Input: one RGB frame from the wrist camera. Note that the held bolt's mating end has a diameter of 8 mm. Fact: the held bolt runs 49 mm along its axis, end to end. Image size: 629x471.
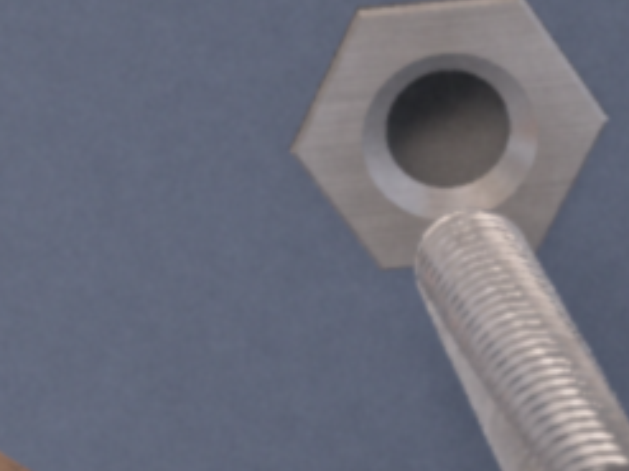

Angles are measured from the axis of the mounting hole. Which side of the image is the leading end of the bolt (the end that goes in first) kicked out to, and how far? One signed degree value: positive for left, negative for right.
5.5°
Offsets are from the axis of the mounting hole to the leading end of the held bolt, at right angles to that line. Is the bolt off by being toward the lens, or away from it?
Away from the lens, 3.6 mm.
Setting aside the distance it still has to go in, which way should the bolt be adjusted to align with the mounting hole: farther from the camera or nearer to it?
Nearer
